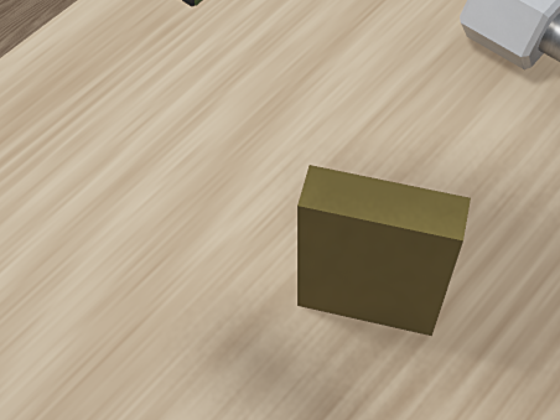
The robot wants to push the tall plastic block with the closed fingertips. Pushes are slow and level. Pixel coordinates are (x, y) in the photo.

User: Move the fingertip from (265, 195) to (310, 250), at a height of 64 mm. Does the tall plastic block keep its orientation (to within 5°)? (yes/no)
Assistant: no
